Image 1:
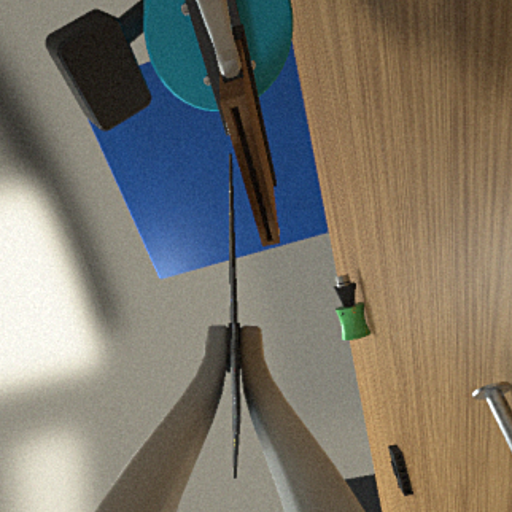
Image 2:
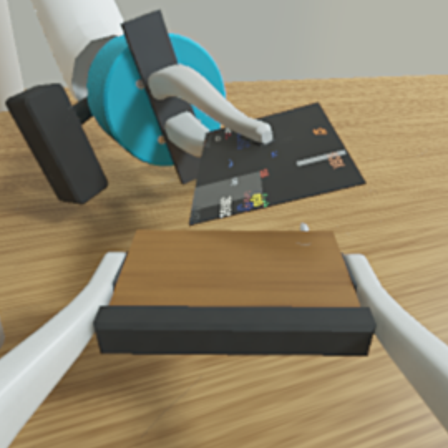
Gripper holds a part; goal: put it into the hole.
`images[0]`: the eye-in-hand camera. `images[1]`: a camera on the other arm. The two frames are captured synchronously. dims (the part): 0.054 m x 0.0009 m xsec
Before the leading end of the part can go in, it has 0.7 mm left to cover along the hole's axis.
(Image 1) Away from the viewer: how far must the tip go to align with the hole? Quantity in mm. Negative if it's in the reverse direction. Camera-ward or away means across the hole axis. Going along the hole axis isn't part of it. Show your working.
Image 1: tip at x=230, y=218, hole at x=255, y=184
Image 2: tip at x=274, y=205, hole at x=234, y=240
Let g be the gap along the axis, d the offset away from image 1's camera, and s the offset to the right in image 1
s ≈ -9.5 mm
In image 1 it looks 11.0 mm out along the axis: 0.61 g + 0.79 d + 0.04 s = 11.0
In image 2 it looks 11.8 mm across the axis (right is positive): 0.98 d + 0.2 s = 11.8
Solving: g = 0.6 mm, d = 14.0 mm
Final answer: -14.0
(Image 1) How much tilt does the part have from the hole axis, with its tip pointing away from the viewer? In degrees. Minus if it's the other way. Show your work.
Tip at x=230, y=218
50 mm back along its center line: x=233, y=333
If it were straight, that would be at x=233, y=333
The difference has a component of 0.0 px toward the viewer
At about 1.76 px/mm, that's 0.0 / 1.76 = 0.0 mm
Its rear end leans asin(0.0 / 50) = 0° that way
Final answer: 0
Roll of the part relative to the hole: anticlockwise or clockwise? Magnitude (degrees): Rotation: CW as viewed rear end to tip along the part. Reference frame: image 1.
16 degrees clockwise
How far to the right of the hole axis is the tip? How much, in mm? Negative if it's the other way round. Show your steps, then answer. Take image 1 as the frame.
Tip at x=230, y=218, hole at x=255, y=184
Gap along the axis ≈ 0.7 mm
Pushed straight in, it lands at x=230, y=217
Its miss has a component of 26.5 px to the left
Scale that way ≈ 2.8 px/mm
Offset = 26.5 / 2.8 = 9.5 mm
Final answer: -9.5
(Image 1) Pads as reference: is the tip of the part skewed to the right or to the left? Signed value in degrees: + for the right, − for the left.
-2
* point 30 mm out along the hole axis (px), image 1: x=260, y=248
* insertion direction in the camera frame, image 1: [-0.03, -0.83, 0.56]
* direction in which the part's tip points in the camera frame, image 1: [-0.03, -0.83, 0.56]
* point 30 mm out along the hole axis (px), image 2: x=235, y=196
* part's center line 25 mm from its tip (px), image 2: x=269, y=171
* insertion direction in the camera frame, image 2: [-0.01, 0.56, -0.83]
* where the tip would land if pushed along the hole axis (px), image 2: x=274, y=206
